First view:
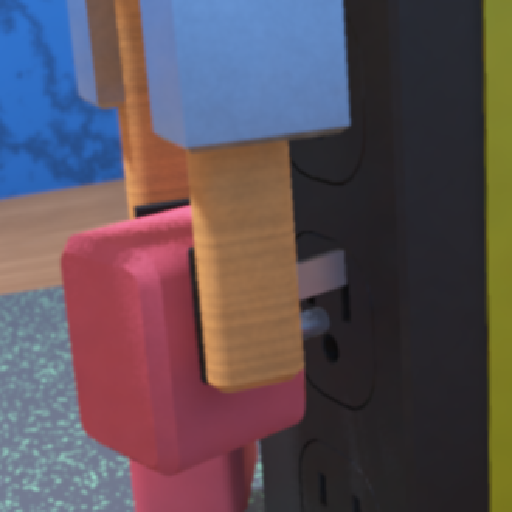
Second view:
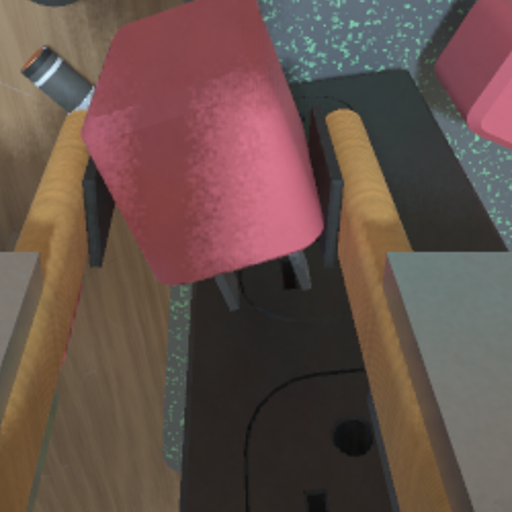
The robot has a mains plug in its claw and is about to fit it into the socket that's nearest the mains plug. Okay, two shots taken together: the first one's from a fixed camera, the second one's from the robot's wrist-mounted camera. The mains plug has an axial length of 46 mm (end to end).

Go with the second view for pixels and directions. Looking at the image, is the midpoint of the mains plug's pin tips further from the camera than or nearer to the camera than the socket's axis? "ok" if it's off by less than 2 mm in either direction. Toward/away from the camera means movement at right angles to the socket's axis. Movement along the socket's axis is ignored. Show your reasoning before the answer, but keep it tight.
The second view: tip at [267, 266], socket at [318, 251]
The first view: tip at [320, 288], socket at [328, 320]
Let g be the gap along the axis, d the offset away from the second view's camera, and s the offset to the right in the second view
s ≈ -9.7 mm
In the second view it looks -1.7 mm out along the axis: 0.75 g + 0.66 d + 0.03 s = -1.7
In the first view it looks -6.0 mm across the axis (down is positive): 0.93 d - 0.37 s = -6.0
Solving: g = 7.2 mm, d = -10.3 mm
So: nearer
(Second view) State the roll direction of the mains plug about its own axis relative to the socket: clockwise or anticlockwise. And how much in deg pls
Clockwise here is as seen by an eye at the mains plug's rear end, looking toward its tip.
anticlockwise, 1 degree
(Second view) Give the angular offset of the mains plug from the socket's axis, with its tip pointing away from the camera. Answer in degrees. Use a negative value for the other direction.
0
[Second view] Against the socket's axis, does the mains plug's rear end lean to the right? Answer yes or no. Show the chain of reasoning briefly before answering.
Tip at [267, 266]
30 mm back along its center line: [208, 129]
If it were straight, that would be at [243, 120]
The difference has a component of 36.2 px to the left
At about 6.24 px/mm, that's 36.2 / 6.24 = 5.8 mm
Its rear end leans asin(5.8 / 30) = 11° that way, so its tip points to the right
So: no
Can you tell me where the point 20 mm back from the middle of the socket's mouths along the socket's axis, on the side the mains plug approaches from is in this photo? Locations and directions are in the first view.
[237, 343]
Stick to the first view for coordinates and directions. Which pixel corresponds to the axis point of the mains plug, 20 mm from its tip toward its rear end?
[234, 316]
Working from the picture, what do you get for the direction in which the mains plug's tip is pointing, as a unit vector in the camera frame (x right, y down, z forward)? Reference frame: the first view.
[0.76, -0.24, 0.61]
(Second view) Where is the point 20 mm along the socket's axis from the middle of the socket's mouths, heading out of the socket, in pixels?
[307, 165]
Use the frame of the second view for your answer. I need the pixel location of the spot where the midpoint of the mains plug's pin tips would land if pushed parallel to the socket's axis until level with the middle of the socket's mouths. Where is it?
[273, 296]
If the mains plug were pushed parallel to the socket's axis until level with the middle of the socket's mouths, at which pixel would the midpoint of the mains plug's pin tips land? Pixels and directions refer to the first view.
[353, 280]
